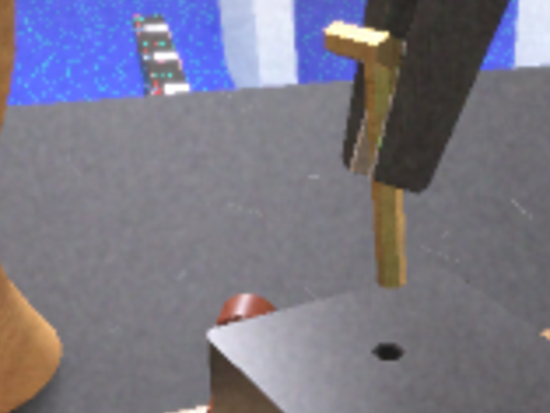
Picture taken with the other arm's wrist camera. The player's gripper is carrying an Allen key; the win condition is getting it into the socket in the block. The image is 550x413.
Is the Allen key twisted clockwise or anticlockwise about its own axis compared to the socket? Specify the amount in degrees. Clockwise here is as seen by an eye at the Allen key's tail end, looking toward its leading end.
Hard to tell from this view: somewhere between 23° clockwise and 33° anticlockwise. A closer look or another angle would help.
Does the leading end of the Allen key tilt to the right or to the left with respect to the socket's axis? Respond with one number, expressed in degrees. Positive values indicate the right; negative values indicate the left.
+6
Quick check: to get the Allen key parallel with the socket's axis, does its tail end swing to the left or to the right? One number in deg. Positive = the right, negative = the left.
+6
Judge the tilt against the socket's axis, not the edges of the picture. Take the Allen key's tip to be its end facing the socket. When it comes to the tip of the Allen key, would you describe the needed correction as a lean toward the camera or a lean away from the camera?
Away
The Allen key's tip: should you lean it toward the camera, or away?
away
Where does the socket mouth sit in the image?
(388, 351)
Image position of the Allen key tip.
(391, 284)
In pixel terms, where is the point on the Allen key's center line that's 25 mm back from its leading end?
(386, 169)
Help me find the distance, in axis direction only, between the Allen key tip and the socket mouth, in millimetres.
18
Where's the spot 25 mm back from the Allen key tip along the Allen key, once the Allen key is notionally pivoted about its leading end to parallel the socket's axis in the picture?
(399, 174)
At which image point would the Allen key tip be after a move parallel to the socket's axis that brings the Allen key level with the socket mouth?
(387, 353)
